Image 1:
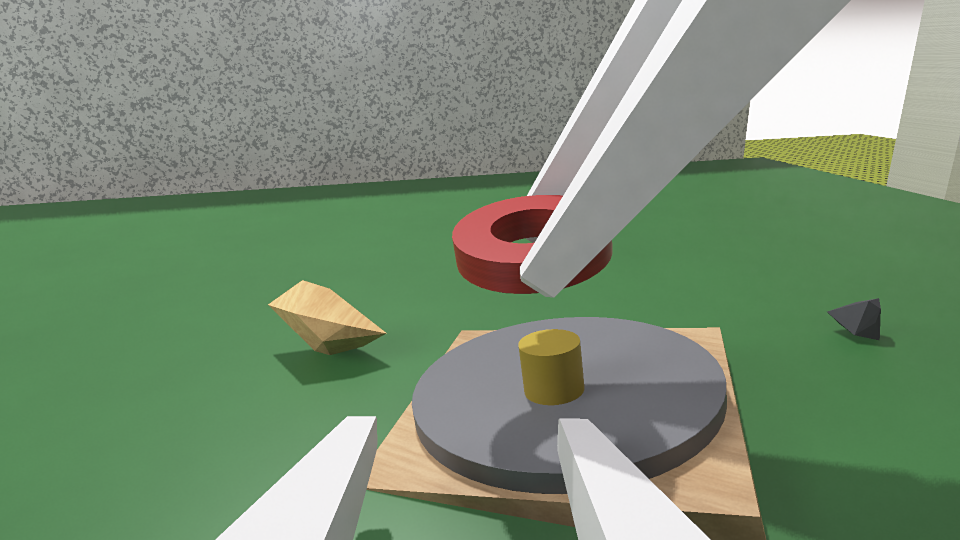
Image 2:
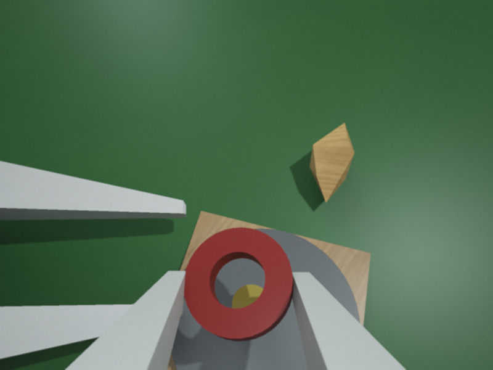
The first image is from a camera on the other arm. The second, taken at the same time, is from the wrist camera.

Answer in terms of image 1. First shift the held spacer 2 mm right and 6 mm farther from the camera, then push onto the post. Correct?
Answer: Not yet. Tilt the held spacer's tail end 10° farther from the camera, pivoting on its leading end. Then make that move, and guide it straight on.
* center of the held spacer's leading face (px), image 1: x=533, y=254
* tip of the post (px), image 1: x=548, y=341
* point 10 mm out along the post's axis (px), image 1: x=545, y=314
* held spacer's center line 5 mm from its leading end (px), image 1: x=532, y=239
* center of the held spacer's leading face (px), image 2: x=240, y=284
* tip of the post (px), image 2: x=251, y=304
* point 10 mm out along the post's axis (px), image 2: x=252, y=300
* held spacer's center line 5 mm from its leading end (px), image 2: x=238, y=281
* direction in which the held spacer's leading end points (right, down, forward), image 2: [0.16, 0.47, 0.87]
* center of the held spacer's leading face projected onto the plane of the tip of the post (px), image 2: x=240, y=299
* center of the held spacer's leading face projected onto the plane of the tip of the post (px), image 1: x=544, y=350
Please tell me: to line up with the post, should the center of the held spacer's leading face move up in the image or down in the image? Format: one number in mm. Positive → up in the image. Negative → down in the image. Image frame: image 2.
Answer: -2
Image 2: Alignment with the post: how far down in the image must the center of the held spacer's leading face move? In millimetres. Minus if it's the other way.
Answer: +2
